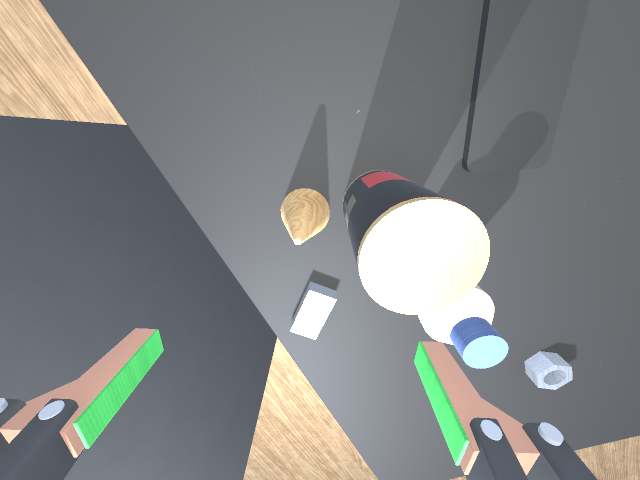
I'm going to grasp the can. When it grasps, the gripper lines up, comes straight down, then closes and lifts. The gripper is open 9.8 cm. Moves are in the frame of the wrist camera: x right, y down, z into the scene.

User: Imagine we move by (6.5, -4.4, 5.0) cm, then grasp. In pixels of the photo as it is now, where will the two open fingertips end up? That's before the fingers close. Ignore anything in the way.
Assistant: (326, 230) and (493, 237)

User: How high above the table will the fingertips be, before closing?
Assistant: 10.0 cm

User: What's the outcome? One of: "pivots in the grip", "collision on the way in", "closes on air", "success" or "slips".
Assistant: success
